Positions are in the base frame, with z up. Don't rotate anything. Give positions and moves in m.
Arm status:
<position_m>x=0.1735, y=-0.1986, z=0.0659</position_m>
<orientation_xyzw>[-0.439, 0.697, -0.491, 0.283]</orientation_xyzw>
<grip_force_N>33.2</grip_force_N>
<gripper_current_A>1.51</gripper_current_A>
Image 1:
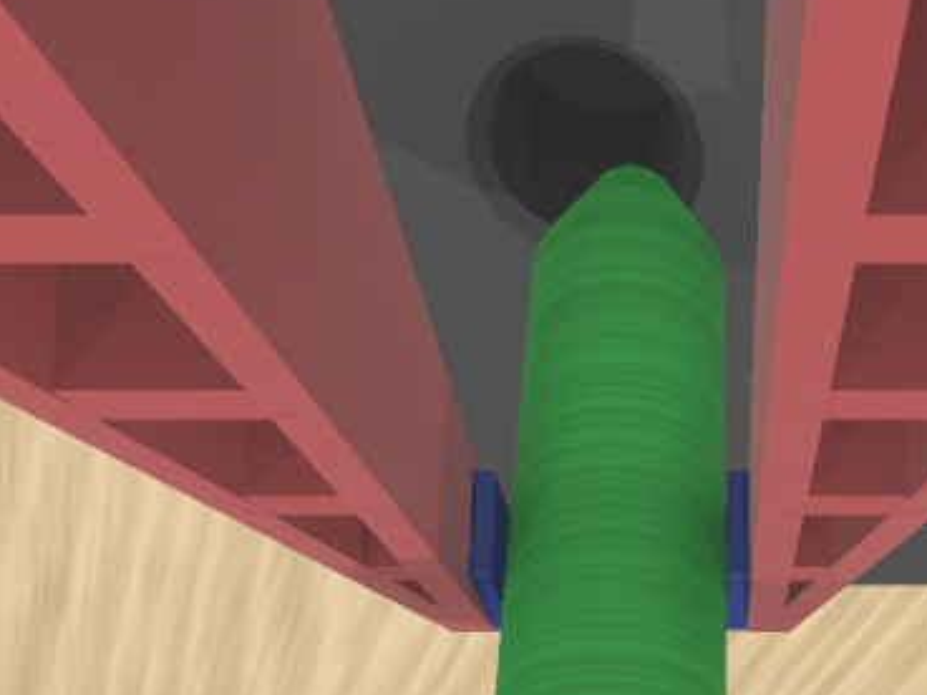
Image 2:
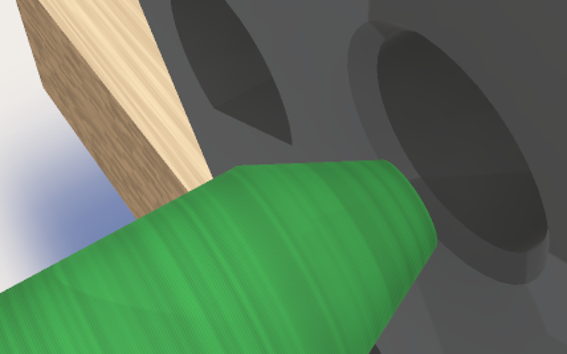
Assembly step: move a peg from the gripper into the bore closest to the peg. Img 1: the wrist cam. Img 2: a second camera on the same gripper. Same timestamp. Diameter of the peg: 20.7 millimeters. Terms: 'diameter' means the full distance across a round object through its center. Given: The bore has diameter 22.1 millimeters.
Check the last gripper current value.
1.51 A
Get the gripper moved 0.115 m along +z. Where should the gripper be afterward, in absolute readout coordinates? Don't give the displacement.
x=0.1735, y=-0.1986, z=0.1809
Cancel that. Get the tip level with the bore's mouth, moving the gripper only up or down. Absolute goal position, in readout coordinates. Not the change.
x=0.1735, y=-0.1986, z=0.0629
